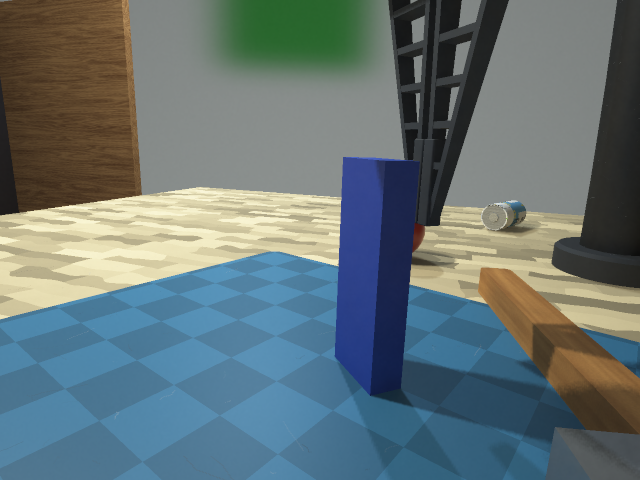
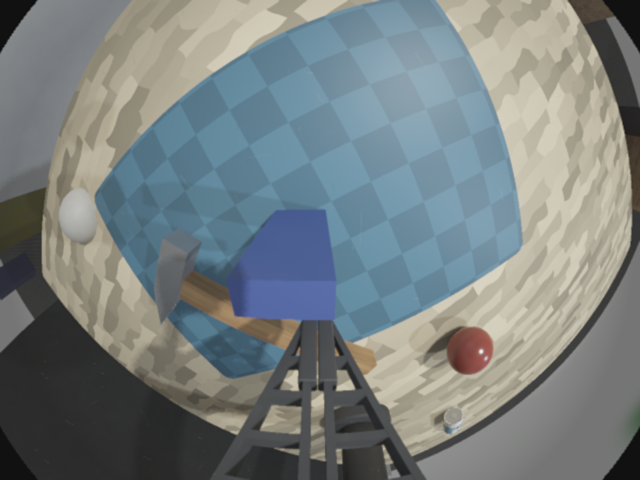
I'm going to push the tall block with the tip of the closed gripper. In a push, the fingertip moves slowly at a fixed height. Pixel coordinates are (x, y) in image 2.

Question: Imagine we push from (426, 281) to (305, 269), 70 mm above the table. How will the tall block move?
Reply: It starts to tip over.
